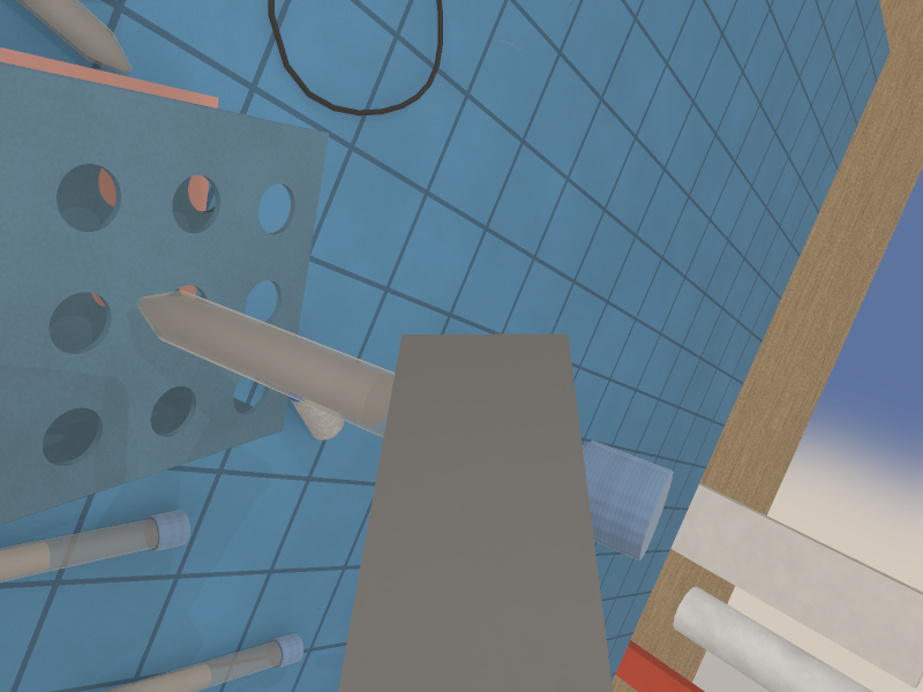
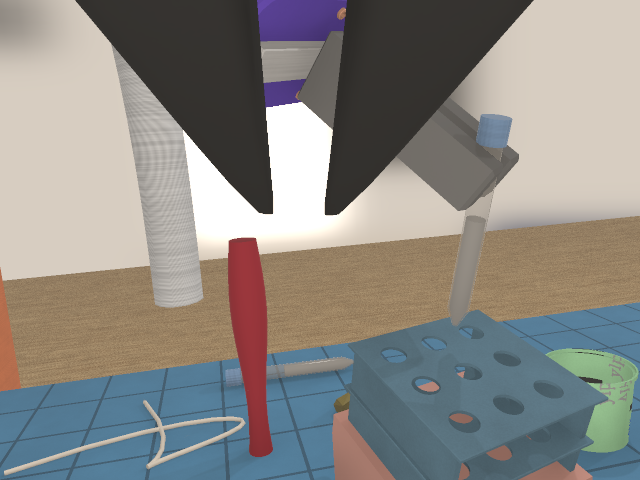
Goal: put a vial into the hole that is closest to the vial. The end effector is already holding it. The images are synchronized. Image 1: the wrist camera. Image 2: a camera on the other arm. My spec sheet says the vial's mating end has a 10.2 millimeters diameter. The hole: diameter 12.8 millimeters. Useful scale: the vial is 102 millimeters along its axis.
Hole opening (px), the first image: (81, 323)
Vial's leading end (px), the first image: (143, 303)
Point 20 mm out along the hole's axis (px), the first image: (148, 354)
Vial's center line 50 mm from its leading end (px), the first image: (349, 388)
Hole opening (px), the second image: (434, 342)
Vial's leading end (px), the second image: (454, 324)
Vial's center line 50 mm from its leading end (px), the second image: (473, 231)
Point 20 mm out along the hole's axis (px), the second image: (440, 308)
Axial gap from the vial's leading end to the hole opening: 0.0114 m
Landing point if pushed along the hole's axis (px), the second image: (451, 344)
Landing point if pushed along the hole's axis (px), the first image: (105, 287)
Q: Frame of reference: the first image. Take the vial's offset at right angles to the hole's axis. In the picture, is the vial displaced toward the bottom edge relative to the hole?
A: No
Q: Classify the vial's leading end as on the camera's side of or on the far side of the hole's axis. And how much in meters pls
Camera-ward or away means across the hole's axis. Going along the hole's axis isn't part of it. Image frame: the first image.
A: Far side, 0.0009 m
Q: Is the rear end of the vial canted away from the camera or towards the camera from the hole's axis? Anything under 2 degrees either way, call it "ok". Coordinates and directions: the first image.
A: ok
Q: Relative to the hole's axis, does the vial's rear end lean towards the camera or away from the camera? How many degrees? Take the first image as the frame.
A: Away, 1 degree
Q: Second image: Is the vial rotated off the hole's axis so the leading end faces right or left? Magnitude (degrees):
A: Left, 1 degree
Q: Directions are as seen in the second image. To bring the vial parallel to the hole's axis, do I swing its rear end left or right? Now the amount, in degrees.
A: Left, 1 degree
